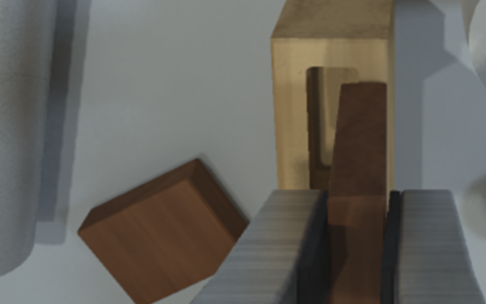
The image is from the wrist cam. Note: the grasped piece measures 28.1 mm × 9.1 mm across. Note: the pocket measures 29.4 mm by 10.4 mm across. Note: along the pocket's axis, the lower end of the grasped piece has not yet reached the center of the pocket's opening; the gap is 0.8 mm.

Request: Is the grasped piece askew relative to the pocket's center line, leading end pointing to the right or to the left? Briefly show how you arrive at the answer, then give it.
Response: Leading end at [364, 142]
30 mm back along its center line: [358, 255]
If it were straight, that would be at [349, 255]
The difference has a component of 8.8 px to the right
At about 6.14 px/mm, that's 8.8 / 6.14 = 1.4 mm
Its back end leans asin(1.4 / 30) = 3° that way, so its leading end points to the left
=> left
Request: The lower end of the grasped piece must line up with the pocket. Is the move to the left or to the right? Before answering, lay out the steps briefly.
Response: Leading end at [364, 142], pocket at [333, 131]
Gap along the axis ≈ 0.8 mm
Pushed straight in, it lands at [364, 140]
Its miss has a component of 32.3 px to the right
Scale that way ≈ 4.97 px/mm
Offset = 32.3 / 4.97 = 6.5 mm
=> left
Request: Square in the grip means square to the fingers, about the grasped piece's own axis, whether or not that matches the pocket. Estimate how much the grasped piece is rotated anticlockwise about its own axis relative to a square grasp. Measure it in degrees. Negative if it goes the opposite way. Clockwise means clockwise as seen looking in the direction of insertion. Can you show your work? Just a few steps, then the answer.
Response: Across its leading end, its midline runs from [344, 143] to [384, 142]
Square in the fingers, that would run from [344, 143] to [384, 142]
So it's rolled about 0°
=> 0
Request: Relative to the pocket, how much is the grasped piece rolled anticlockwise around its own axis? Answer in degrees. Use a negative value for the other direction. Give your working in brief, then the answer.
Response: Across its leading end, its midline runs from [344, 143] to [384, 142]
Matched to the pocket, that would run from [344, 143] to [384, 142]
So it's rolled about 0°
=> 0
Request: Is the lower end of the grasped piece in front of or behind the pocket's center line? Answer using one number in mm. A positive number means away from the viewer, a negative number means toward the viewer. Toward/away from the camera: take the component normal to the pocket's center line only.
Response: +1.0
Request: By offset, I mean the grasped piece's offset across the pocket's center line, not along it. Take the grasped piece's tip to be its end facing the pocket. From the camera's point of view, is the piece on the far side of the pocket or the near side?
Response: The far side
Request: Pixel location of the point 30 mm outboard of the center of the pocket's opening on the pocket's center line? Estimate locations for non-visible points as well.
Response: [311, 241]
